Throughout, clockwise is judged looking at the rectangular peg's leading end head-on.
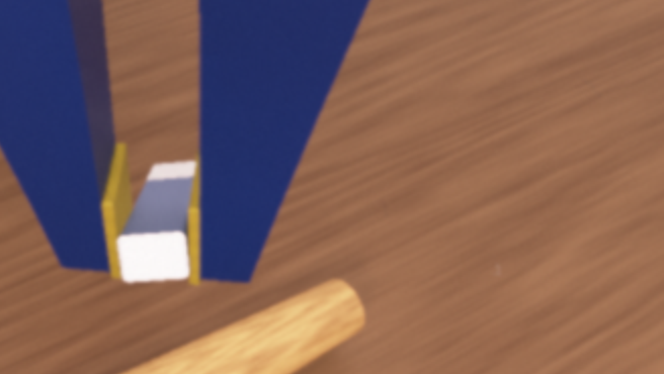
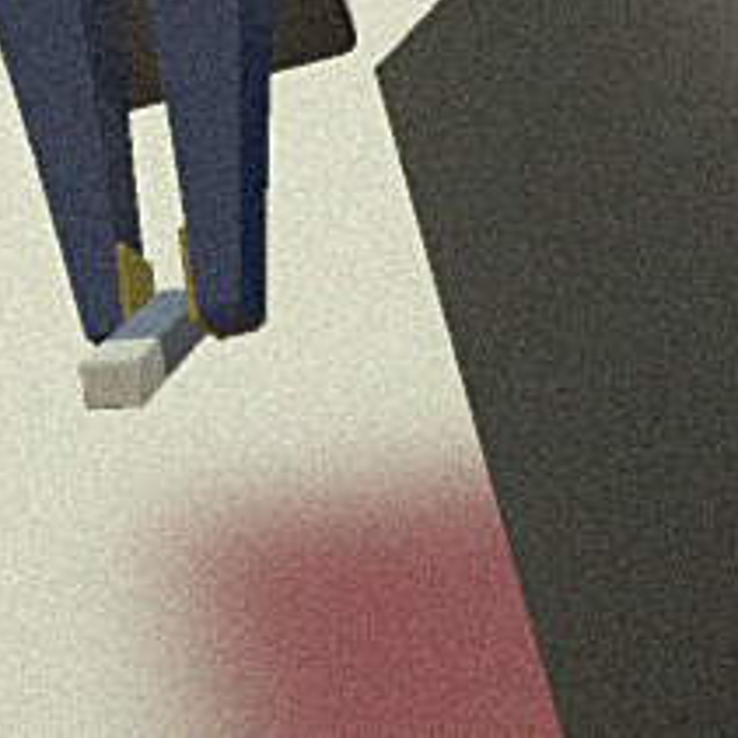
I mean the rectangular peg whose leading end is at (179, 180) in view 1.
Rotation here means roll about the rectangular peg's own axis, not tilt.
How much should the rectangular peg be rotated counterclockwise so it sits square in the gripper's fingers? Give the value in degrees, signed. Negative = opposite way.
8.2
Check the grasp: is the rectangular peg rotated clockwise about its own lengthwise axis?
yes
